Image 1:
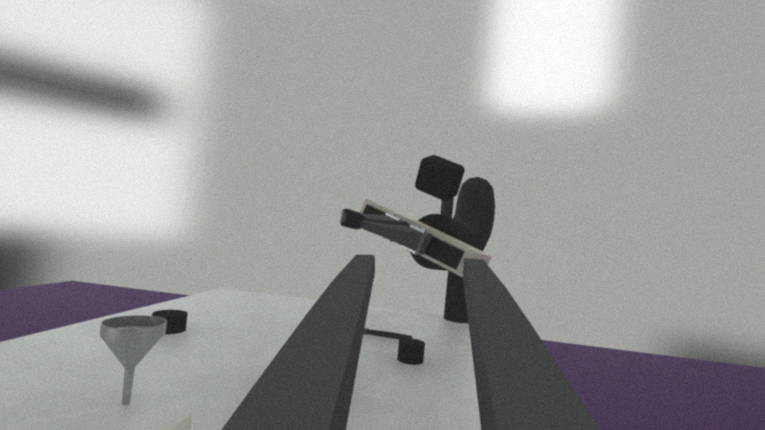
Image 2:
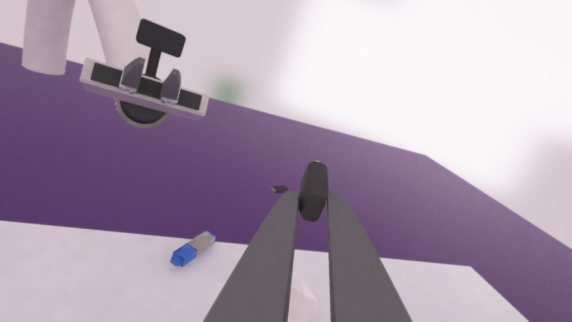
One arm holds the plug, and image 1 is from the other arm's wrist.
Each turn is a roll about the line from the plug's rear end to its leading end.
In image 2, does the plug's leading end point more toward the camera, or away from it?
Away
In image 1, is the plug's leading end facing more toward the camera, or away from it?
Toward
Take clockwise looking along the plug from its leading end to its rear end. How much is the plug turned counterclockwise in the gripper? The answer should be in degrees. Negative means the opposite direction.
19
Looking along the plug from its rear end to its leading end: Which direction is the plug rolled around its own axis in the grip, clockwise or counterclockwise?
Clockwise
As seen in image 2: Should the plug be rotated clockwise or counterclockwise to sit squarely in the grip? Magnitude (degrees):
Counterclockwise, 19°
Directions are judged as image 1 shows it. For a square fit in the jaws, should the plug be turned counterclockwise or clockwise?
Clockwise
